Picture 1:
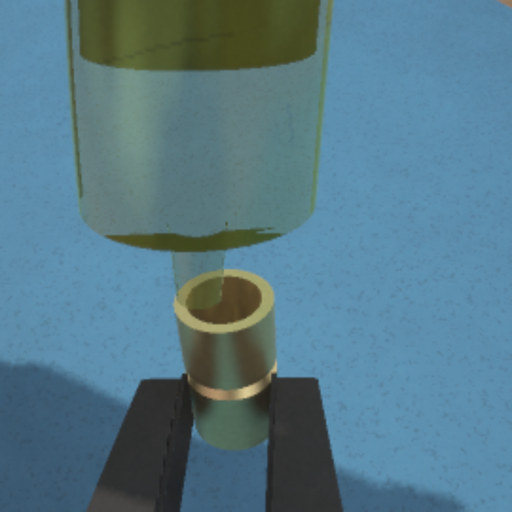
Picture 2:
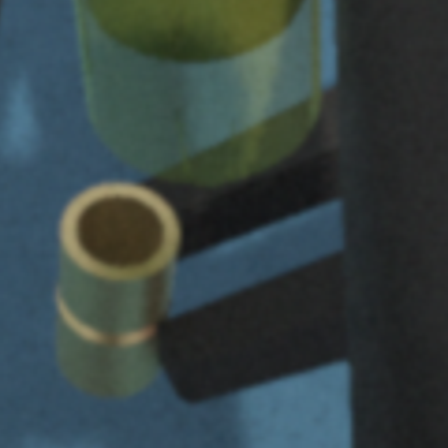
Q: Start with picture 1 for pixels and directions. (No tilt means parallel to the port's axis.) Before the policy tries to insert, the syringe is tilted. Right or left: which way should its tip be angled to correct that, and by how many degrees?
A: Right, 5 degrees
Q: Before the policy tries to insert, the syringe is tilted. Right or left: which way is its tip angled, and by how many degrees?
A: Left, 5 degrees
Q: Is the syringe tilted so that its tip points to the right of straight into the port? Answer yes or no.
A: no
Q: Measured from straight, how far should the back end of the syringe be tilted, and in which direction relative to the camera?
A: 6°, toward the camera
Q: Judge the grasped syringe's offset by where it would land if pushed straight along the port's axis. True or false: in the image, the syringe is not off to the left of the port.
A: False
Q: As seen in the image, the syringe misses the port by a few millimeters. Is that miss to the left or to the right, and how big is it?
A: To the left, 3 mm
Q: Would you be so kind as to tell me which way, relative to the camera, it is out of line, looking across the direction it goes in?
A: Toward the camera
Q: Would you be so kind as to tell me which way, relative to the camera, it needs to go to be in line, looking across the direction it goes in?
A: Away from the camera
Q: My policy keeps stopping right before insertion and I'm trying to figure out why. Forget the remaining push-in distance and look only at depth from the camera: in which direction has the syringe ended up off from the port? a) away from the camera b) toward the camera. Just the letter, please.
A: b
